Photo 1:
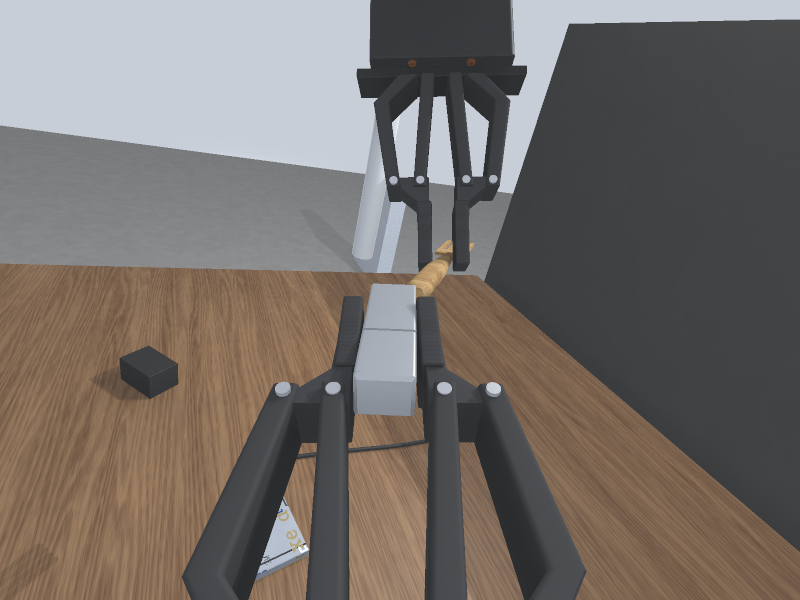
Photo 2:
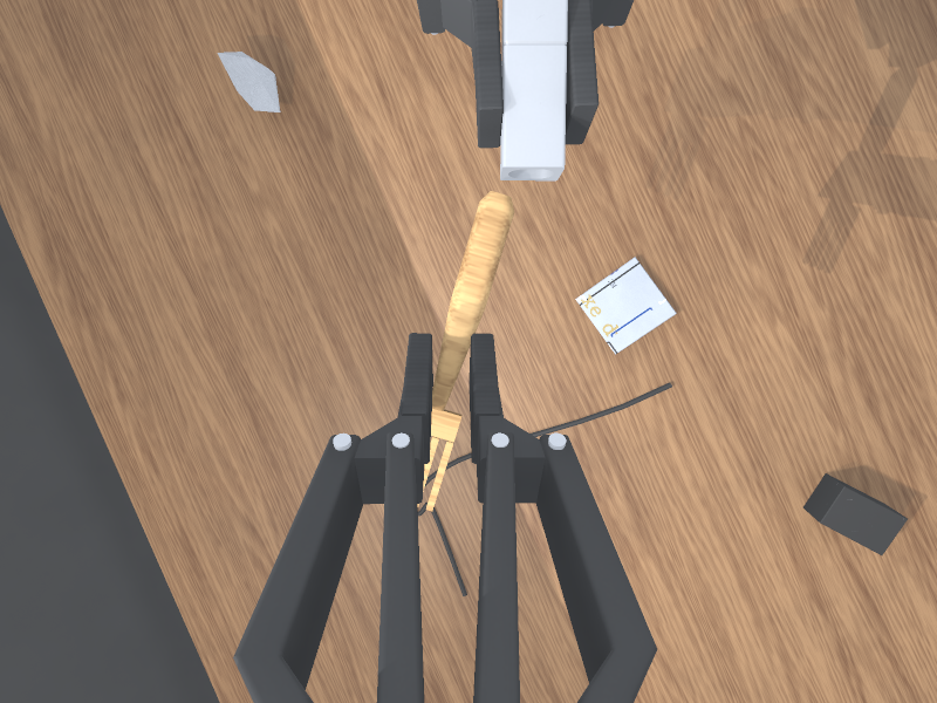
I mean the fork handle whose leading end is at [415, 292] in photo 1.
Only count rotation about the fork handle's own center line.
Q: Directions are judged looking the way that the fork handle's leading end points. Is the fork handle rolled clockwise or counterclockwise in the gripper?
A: counterclockwise
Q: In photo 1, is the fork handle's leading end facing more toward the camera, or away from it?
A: toward
